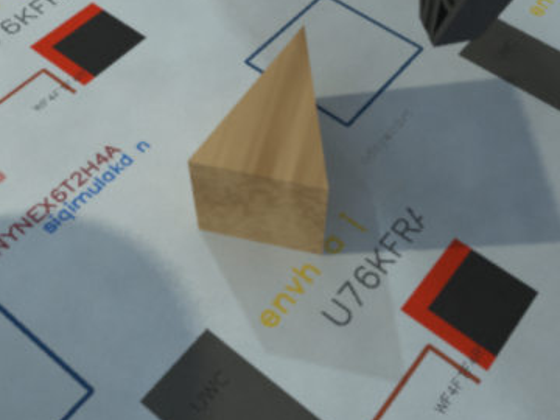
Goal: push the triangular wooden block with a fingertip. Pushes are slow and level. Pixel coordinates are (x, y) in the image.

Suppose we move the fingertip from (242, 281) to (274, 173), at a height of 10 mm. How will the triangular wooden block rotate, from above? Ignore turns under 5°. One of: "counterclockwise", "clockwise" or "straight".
straight
